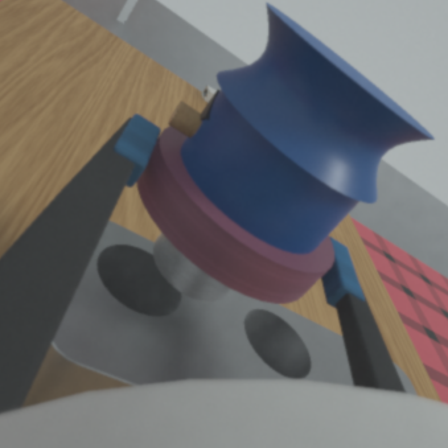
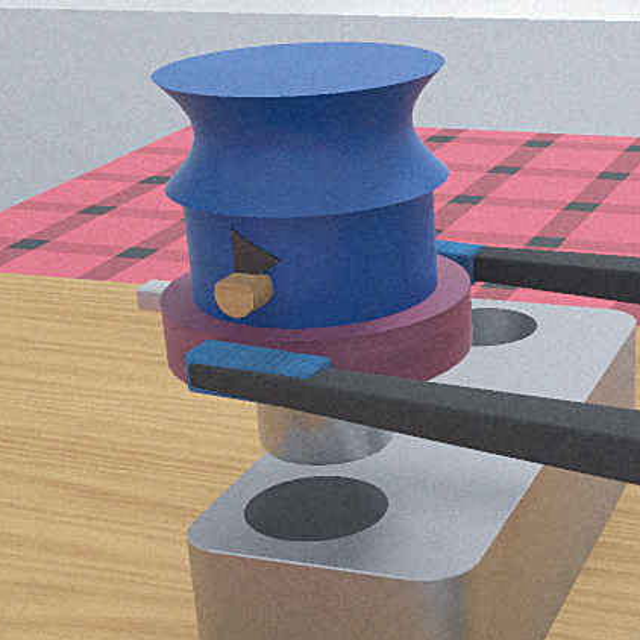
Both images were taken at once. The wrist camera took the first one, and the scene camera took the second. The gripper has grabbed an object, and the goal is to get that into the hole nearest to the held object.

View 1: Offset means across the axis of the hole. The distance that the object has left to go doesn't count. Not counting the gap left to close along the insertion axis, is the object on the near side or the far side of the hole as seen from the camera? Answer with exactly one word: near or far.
far
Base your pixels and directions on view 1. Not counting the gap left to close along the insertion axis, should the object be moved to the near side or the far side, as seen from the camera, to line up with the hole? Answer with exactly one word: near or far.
near
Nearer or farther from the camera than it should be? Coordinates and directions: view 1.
farther
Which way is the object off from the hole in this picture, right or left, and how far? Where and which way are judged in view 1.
Right, 9.7 mm
